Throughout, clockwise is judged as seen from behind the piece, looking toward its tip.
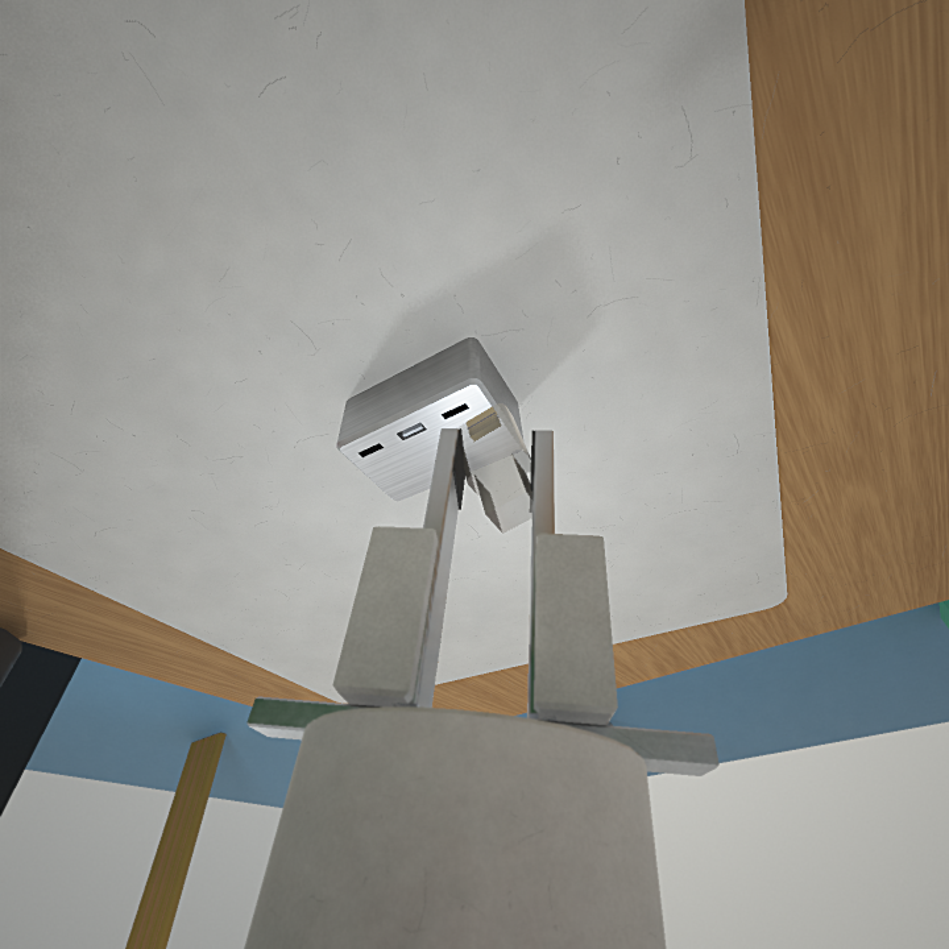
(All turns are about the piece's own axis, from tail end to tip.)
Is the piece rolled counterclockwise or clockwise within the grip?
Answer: Counterclockwise

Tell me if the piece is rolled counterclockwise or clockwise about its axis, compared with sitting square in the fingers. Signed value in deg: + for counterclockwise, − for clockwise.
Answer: 27
